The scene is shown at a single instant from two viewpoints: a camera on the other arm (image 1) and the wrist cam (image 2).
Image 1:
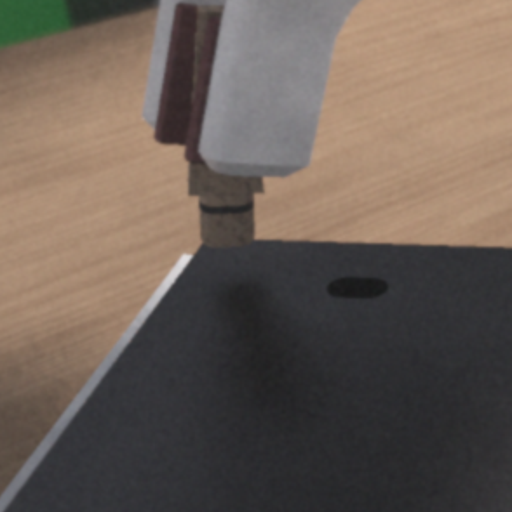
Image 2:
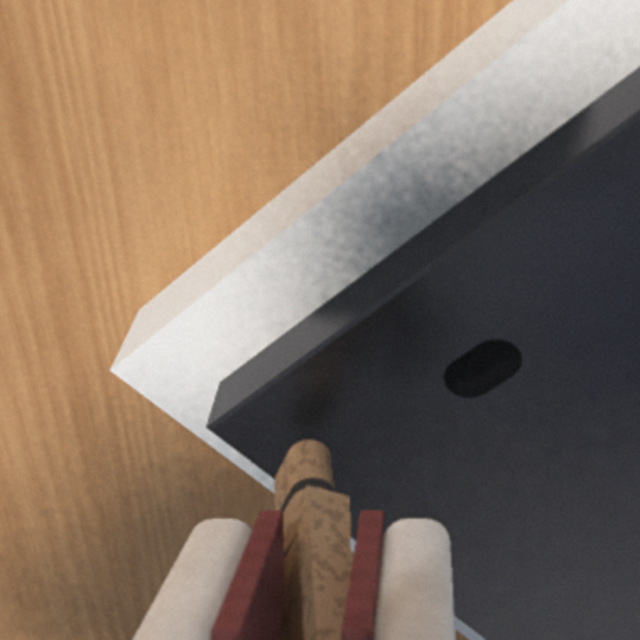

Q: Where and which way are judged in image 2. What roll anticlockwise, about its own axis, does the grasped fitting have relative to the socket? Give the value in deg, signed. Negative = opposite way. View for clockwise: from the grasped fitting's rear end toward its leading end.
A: 22.5
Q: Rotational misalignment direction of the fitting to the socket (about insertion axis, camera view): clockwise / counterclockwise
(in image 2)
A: counterclockwise
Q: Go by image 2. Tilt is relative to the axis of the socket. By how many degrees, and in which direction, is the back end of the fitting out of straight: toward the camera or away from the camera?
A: 4.1°, toward the camera
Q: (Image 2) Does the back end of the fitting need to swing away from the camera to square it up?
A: Yes
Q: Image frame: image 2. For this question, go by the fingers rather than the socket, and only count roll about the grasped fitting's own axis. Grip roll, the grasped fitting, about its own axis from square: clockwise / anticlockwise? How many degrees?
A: Clockwise, 26.2°
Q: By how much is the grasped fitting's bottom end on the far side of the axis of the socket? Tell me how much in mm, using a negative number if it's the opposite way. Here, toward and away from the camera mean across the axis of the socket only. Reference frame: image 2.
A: 9.7
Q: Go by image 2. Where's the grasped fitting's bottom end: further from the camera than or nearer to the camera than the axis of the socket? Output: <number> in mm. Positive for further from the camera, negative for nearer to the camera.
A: 9.7
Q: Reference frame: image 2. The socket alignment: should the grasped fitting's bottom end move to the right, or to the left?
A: Right
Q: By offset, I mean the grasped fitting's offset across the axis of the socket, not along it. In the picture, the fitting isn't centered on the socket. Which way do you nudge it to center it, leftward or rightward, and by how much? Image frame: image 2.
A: Rightward, 16.7 mm
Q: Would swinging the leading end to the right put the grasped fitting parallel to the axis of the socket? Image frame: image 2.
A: Yes
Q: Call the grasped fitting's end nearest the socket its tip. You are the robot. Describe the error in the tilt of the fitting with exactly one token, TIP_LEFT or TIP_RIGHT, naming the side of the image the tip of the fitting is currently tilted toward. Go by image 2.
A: TIP_LEFT
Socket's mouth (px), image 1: [357, 287]
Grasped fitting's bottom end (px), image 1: [227, 238]
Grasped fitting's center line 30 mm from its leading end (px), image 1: [220, 33]
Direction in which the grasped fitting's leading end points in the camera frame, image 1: [-0.10, 0.81, 0.58]
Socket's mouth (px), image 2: [482, 369]
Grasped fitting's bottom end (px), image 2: [302, 467]
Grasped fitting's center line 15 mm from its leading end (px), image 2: [310, 591]
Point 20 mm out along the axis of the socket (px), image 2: [497, 537]
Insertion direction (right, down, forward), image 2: [0.00, -0.51, 0.86]
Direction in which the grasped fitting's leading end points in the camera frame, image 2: [-0.17, -0.44, 0.88]
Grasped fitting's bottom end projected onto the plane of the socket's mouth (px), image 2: [306, 437]
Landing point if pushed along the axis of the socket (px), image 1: [233, 264]
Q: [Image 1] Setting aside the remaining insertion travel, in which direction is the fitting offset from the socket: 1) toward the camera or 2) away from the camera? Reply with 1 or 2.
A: 2
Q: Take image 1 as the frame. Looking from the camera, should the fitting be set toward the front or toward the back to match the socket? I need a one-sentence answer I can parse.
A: It should be set toward the front.
